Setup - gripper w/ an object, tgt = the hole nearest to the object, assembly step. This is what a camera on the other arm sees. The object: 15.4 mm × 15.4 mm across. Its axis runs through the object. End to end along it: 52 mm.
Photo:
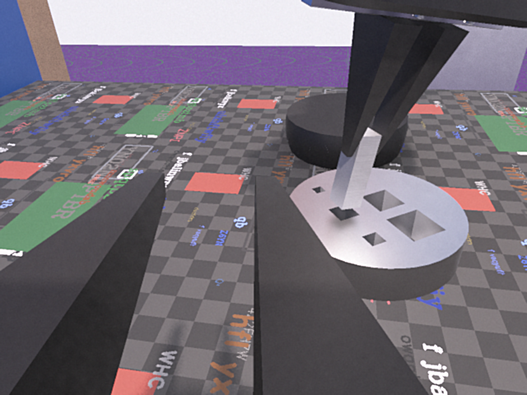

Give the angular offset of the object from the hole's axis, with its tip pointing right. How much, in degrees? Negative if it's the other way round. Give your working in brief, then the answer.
Tip at (344, 202)
30 mm back along its center line: (355, 163)
If it were straight, that would be at (348, 164)
The difference has a component of 7.1 px right
At about 1.56 px/mm, that's 7.1 / 1.56 = 4.6 mm
Its back end leans asin(4.6 / 30) = 9° that way, so its tip points left
=> -9
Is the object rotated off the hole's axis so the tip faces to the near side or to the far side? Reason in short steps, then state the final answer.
If it were straight, the object would be seen about 57° from end-on
It's seen about 63° from end-on
Its back end leans 63 - 57 = 6° to the far side, so its tip points to the near side
=> Near side
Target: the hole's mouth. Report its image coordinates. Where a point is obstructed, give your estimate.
(343, 212)
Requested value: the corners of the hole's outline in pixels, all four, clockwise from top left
(328, 209), (346, 203), (359, 214), (340, 221)
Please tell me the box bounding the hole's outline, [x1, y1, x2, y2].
[328, 203, 359, 221]
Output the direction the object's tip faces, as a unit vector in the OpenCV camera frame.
[-0.14, 0.86, 0.49]
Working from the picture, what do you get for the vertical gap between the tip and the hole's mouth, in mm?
7.9
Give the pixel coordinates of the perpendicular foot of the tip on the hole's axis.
(344, 202)
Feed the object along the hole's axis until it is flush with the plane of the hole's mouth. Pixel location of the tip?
(343, 212)
